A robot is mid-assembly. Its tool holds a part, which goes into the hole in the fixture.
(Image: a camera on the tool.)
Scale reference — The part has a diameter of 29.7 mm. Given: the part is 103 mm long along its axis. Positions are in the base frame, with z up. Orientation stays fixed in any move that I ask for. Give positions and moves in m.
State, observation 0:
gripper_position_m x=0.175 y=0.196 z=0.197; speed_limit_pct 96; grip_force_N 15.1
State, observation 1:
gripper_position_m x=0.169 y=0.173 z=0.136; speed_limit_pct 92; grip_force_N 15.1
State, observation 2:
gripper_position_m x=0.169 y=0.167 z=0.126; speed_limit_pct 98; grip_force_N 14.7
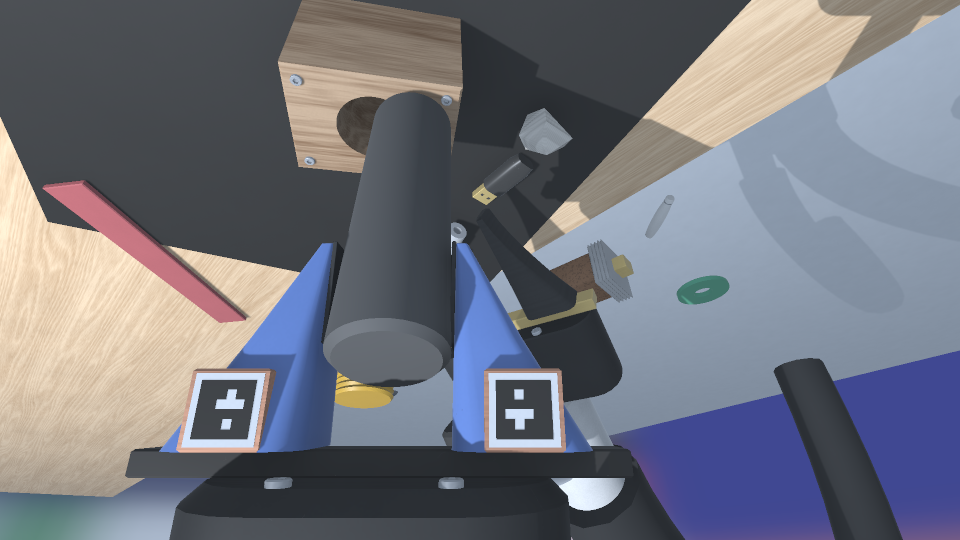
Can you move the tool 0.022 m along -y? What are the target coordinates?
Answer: x=0.169 y=0.145 z=0.126
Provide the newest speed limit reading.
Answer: 98%
